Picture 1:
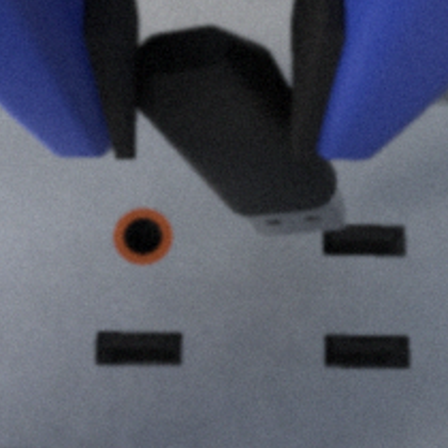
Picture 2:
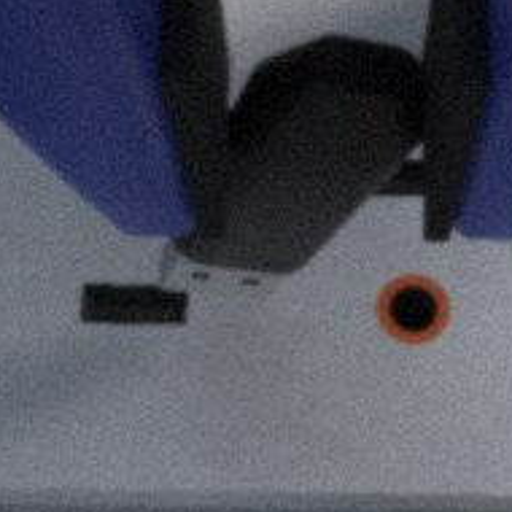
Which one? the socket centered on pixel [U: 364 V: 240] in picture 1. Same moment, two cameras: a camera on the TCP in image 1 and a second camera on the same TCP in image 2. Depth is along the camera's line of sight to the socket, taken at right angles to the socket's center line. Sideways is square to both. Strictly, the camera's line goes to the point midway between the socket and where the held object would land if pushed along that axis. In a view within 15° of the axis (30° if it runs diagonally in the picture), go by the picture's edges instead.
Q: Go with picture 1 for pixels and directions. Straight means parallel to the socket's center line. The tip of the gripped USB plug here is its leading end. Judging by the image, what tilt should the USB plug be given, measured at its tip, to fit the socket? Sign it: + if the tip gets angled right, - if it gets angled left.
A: -17°

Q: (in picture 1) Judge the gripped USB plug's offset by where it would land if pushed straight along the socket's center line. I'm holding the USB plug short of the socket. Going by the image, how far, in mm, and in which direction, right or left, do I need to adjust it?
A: 9.3 mm, right

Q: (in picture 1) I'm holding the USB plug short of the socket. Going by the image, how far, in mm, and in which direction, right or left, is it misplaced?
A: 9.3 mm, left
